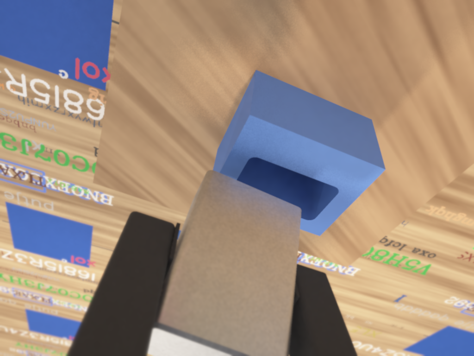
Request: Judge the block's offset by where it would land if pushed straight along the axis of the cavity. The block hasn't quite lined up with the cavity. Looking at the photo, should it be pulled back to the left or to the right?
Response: It should be pulled back to the right.
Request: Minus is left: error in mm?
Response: -11.4 mm
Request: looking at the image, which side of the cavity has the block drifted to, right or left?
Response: left
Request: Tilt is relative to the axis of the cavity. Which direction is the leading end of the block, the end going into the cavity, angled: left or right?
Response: right
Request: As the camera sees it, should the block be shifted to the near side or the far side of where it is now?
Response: the far side
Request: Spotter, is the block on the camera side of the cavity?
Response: Yes
